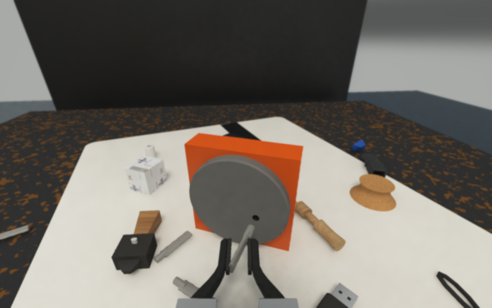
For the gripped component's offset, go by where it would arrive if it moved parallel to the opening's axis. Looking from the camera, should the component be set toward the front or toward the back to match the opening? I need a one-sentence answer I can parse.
It should be set toward the back.
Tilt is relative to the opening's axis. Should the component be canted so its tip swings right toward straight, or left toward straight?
Left
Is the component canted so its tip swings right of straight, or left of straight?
Right
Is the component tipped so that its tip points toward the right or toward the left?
Its tip points toward the right.
